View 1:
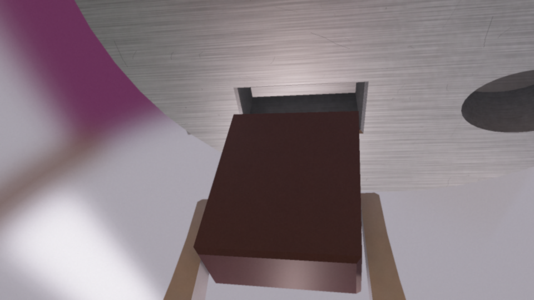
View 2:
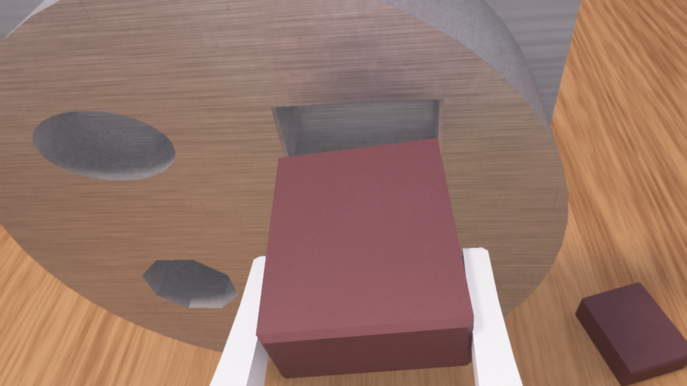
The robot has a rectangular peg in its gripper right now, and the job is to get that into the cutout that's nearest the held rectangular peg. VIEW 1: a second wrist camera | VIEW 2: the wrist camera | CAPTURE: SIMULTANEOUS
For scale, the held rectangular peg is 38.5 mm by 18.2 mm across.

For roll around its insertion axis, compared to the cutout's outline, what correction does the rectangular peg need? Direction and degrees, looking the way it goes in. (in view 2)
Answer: Clockwise 3°
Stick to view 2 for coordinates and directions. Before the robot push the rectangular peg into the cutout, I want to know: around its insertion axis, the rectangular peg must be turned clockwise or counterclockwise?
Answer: Clockwise
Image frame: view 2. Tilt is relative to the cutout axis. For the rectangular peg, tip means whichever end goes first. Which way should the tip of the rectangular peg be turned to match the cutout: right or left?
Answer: Right
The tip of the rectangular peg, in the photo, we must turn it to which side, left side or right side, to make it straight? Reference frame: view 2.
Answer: right
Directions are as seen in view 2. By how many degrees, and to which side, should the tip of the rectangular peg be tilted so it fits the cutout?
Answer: 4° to the right
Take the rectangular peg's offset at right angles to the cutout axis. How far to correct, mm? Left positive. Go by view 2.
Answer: 1.2 mm
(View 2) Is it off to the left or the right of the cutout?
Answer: right
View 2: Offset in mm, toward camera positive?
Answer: -1.3 mm
